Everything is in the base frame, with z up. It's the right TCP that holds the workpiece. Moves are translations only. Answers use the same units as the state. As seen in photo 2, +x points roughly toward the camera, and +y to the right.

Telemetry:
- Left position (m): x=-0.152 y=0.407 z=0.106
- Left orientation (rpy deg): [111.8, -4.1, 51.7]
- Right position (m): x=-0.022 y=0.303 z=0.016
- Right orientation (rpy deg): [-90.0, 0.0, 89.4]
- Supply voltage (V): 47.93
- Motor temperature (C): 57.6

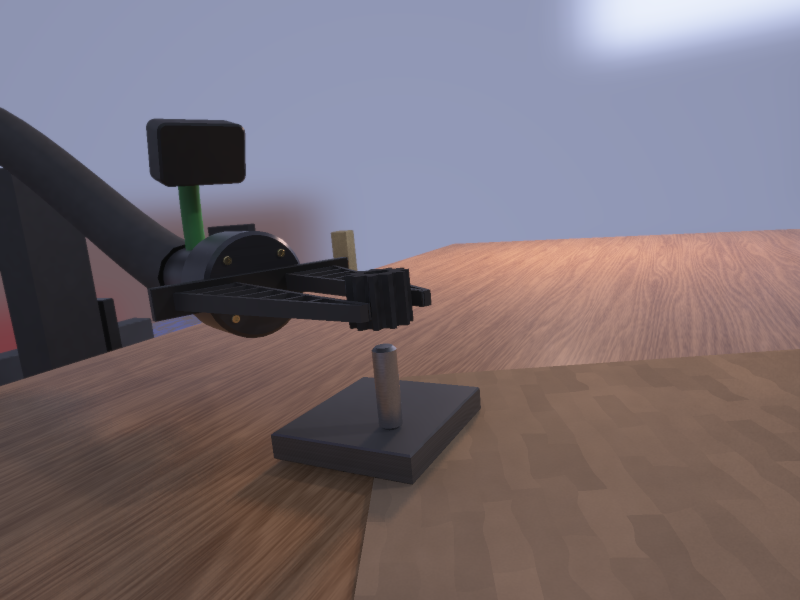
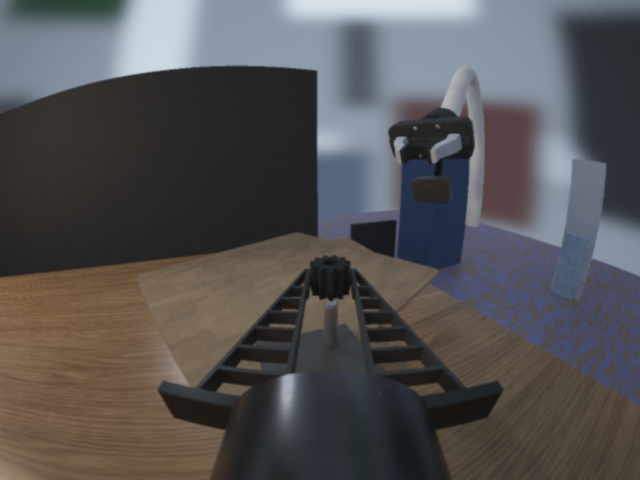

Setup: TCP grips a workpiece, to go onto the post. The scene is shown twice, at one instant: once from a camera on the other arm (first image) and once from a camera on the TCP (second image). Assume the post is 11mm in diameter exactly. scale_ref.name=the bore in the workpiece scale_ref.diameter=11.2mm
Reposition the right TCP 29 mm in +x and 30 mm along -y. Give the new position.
x=0.007 y=0.273 z=0.016
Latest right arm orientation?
[-90.0, 0.0, 89.4]
